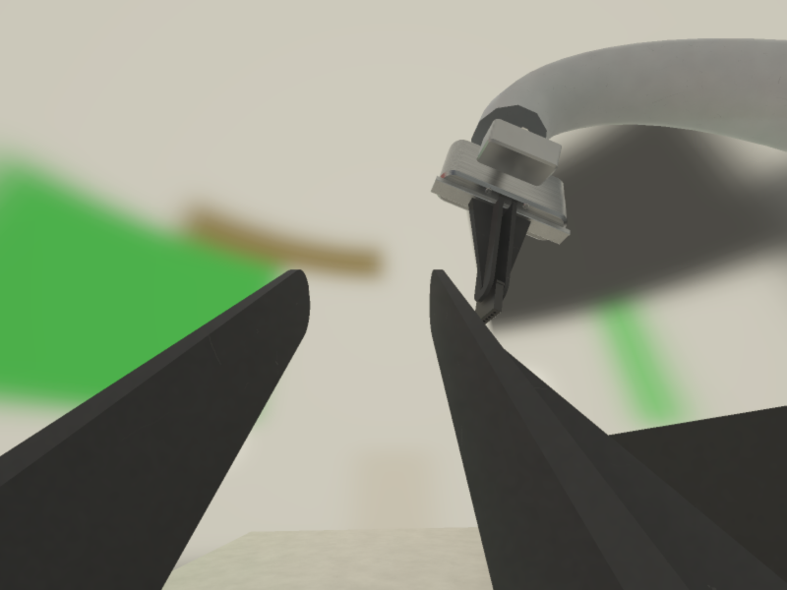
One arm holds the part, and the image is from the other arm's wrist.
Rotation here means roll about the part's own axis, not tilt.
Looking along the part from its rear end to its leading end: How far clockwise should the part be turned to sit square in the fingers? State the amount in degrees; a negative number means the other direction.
4

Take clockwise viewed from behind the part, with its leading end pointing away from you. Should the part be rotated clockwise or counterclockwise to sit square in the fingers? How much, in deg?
Clockwise, 4°
